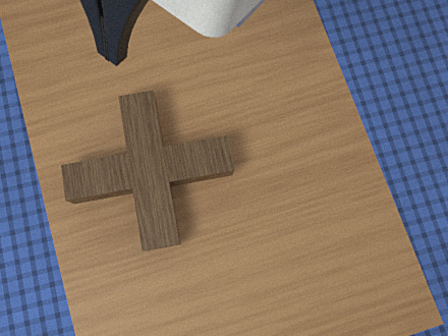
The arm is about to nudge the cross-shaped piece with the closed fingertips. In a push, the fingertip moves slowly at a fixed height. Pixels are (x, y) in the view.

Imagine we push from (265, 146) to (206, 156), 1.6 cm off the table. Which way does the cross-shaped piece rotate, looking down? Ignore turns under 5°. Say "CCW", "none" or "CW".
none

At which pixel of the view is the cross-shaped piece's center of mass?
(149, 170)

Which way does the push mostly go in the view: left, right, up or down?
left
